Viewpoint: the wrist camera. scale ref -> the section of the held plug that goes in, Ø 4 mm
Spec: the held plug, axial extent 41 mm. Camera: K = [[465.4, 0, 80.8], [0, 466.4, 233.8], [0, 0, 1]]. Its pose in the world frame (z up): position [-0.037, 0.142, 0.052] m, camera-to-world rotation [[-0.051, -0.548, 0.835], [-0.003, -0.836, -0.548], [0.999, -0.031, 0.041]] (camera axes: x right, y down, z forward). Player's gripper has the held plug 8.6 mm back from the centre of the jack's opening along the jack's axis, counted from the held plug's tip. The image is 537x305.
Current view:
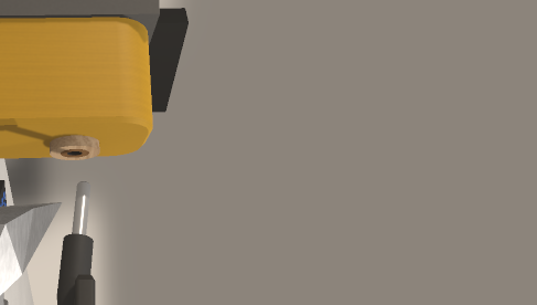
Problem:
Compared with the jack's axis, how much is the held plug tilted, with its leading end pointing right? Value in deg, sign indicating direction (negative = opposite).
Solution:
7
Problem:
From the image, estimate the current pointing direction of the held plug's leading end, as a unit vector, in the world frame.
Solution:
[0.84, 0.52, 0.13]
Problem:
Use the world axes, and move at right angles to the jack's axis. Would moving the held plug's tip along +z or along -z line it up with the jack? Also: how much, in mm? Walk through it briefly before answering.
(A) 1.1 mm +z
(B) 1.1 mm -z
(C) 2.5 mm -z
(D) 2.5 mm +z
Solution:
Move right ≈ -2.4 mm, along [-0.03, 0.03, 1.00]
Move to the far side ≈ -1.9 mm, along [0.76, -0.64, 0.04]
z: -2.4 × 1.0 + -1.9 × 0.04 = -2.5 mm
Answer: C
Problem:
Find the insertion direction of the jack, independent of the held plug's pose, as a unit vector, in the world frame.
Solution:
[0.64, 0.77, 0.00]
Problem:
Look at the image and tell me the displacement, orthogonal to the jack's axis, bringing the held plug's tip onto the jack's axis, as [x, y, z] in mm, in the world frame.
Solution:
[-1.4, 1.2, -2.4]
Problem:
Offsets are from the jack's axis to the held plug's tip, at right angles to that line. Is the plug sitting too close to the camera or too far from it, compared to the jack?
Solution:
Too far
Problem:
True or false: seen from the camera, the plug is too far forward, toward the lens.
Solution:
False
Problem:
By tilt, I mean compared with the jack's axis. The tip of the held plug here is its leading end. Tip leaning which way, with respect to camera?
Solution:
Away from the camera.
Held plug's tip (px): [84, 183]
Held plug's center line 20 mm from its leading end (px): [77, 246]
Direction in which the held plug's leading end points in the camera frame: [0.09, -0.90, 0.42]
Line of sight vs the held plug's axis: 59 degrees
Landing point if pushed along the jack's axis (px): [82, 154]
